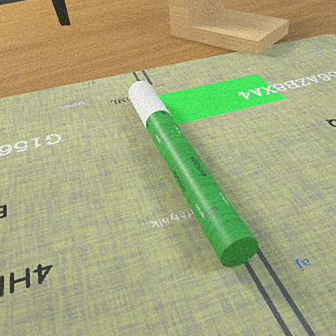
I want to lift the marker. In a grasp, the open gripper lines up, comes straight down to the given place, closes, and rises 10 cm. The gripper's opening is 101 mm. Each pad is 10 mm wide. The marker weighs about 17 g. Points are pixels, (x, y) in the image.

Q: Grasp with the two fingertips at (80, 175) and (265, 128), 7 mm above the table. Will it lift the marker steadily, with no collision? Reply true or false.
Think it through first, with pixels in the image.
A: Way in: clear.
The fingers overlap it by 9 mm from their tips.
Width at the pads: 15 mm
Once gripped, the pads press on it head-on.
Weight: about 17 g
Center of mass: (176, 151), 1 mm horizontally from the middle of where it's gripped
The pads can hold that.
Answer: true
